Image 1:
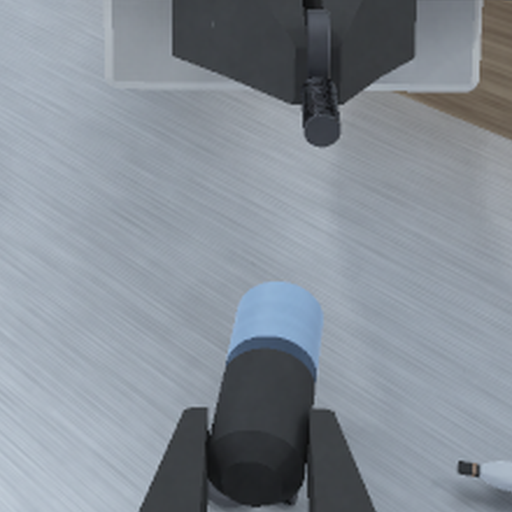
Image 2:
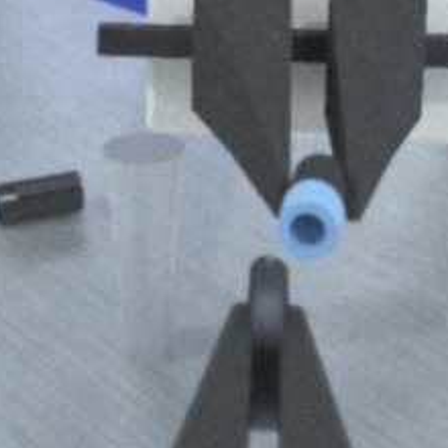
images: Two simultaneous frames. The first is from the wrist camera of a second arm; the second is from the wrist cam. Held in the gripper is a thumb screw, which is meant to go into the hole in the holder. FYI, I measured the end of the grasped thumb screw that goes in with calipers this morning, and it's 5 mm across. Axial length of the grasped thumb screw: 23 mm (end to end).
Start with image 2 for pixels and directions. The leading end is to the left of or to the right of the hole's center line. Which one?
Left

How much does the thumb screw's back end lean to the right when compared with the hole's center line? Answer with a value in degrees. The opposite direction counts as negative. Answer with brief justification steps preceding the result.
Leading end at [268, 272]
20 mm back along its center line: [266, 360]
If it were straight, that would be at [243, 355]
The difference has a component of 23.6 px to the right
At about 9.57 px/mm, that's 23.6 / 9.57 = 2.5 mm
Its back end leans asin(2.5 / 20) = 7° that way, so its leading end points to the left
So: 7

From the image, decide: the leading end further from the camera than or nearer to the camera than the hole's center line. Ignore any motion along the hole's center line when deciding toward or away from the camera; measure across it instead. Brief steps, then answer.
Image 2: leading end at [268, 272], hole at [307, 231]
Image 1: leading end at [322, 131], hole at [280, 316]
Let g be the gap along the axis, d the offset away from image 2's camera, and s the offset to the right in image 2
s ≈ -3.5 mm
In image 2 it looks 6.1 mm out along the axis: 0.4 g + 0.92 d + 0.02 s = 6.1
In image 1 it looks 23.6 mm out along the axis: 0.63 g - 0.73 d - 0.26 s = 23.6
Solving: g = 29.1 mm, d = -6.0 mm
So: Nearer
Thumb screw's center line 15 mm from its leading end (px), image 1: [317, 78]
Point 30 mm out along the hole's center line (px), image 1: [305, 170]
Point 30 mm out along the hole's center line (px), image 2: [283, 328]
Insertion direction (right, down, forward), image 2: [0.16, -0.14, 0.98]
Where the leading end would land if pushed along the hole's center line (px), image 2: [294, 188]
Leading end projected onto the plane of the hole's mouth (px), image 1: [301, 268]

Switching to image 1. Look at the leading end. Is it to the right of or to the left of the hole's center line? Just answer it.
Right
